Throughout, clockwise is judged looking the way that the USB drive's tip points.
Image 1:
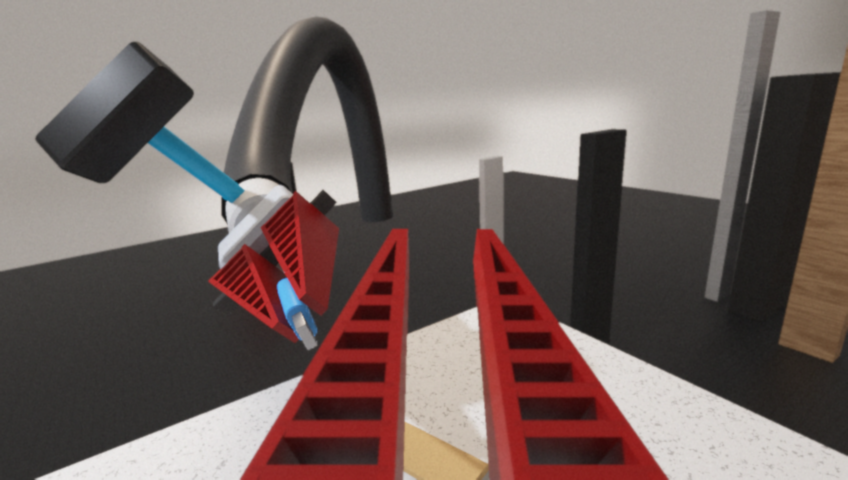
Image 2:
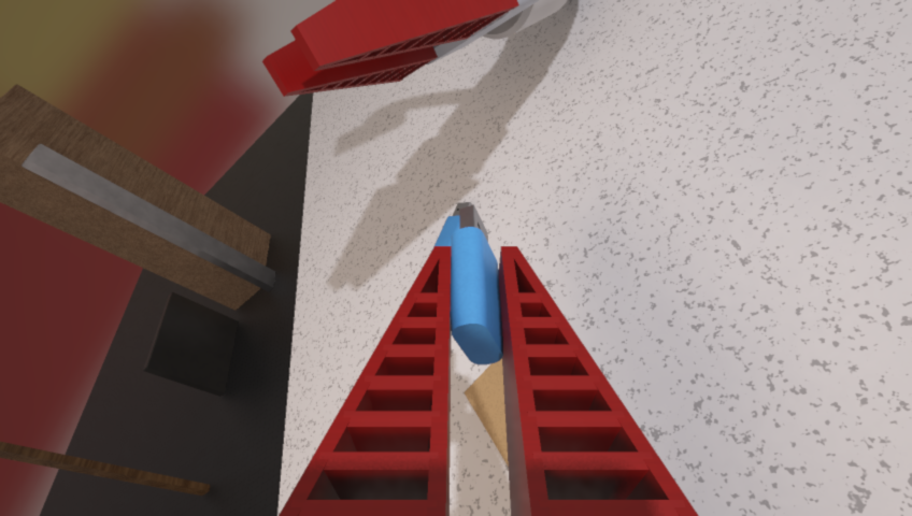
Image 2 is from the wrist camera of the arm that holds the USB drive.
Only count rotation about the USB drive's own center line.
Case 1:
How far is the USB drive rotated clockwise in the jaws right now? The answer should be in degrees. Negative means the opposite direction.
-22
